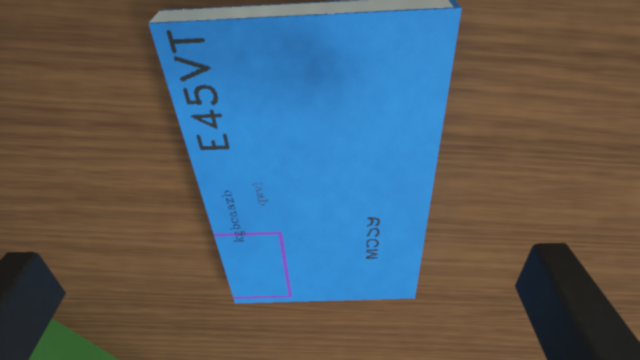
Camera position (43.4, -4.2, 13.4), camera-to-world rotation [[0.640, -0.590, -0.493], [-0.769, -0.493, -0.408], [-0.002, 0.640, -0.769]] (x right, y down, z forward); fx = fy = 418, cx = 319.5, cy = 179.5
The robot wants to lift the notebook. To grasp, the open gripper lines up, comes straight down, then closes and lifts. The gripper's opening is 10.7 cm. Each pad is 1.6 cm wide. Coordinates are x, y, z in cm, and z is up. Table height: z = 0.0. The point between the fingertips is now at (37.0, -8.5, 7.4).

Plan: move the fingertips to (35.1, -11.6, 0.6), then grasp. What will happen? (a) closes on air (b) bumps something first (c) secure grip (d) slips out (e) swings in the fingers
c

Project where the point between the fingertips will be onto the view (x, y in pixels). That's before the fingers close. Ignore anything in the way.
(328, 189)

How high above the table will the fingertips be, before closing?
0.6 cm

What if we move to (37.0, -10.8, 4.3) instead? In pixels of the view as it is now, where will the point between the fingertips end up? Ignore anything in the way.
(350, 219)

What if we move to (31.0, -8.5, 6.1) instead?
(177, 327)

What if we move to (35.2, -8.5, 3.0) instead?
(262, 188)
